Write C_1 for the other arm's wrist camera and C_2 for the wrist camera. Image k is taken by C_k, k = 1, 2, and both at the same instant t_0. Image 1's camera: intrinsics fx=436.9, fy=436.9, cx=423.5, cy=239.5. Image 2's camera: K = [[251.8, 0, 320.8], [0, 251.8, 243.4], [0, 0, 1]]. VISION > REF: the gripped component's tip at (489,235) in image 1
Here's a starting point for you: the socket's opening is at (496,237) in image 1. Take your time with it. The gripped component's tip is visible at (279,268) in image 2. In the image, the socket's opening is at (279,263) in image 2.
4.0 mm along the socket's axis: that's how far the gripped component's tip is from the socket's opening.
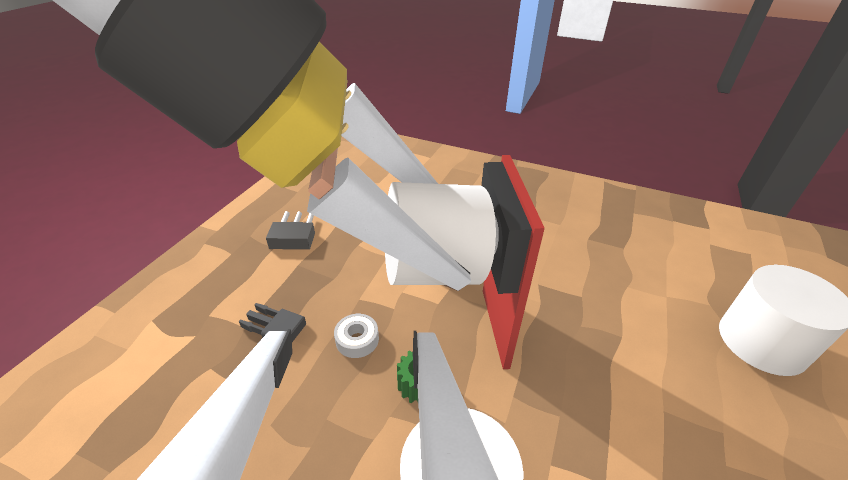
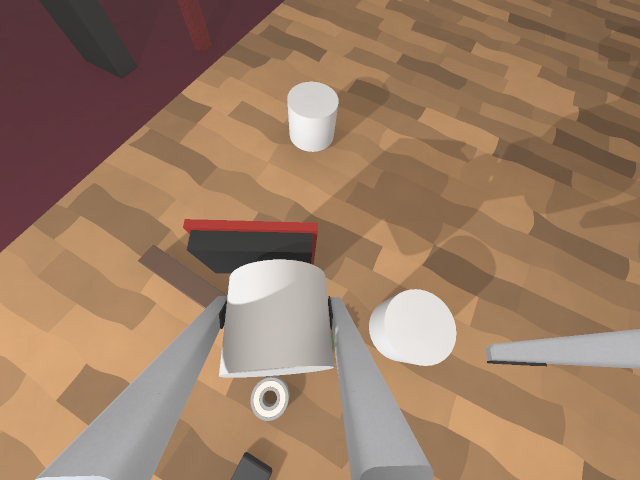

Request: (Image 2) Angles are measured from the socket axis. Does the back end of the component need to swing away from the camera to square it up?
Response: Yes

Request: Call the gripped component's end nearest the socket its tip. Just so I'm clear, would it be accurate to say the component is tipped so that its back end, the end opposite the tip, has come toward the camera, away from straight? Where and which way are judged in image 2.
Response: Yes

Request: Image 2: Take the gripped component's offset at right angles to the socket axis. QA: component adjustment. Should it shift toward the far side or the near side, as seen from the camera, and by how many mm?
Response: Far side, 2.0 mm

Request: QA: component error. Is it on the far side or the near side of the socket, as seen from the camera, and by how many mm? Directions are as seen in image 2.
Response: Near side, 2.0 mm
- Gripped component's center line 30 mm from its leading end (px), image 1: (439,234)
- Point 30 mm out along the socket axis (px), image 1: (444,240)
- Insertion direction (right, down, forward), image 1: [1.00, -0.05, 0.07]
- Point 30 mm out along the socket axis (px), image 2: (276,312)
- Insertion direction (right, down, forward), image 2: [0.00, -0.93, 0.37]
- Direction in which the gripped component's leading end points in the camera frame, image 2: [-0.08, -0.87, 0.49]
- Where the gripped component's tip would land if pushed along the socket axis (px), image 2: (279,262)
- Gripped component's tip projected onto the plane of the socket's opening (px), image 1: (496,235)

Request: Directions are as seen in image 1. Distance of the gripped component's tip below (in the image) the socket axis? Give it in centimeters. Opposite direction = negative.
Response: -0.15

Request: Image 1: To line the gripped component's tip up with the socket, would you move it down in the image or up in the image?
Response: Down
